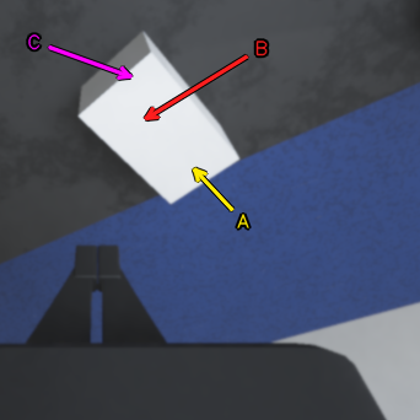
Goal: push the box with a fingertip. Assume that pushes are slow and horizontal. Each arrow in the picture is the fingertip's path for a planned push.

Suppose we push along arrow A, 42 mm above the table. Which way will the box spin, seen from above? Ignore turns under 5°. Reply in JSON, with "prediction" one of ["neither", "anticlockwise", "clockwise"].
{"prediction": "neither"}
